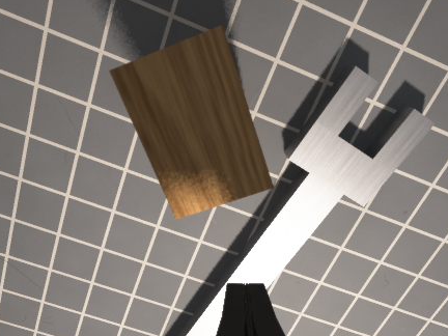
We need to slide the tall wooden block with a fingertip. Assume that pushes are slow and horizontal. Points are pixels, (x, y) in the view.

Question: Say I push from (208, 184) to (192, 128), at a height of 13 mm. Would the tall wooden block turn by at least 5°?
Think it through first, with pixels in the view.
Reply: In the view, it goes mostly up.
The center of mass is at (205, 104). Projected to the push's height, it's at (208, 93).
The push's line passes left of the center of mass.
Pushing up, left of the center of mass, turns it clockwise.
Answer: Yes.
